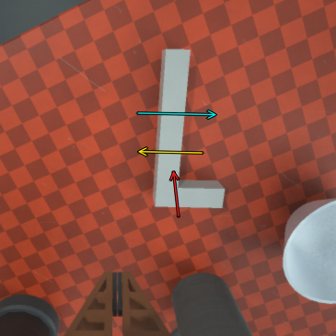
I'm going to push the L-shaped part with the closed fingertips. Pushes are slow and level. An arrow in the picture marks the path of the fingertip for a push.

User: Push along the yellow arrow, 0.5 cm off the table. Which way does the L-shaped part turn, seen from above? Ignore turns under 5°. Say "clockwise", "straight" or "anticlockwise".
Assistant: clockwise
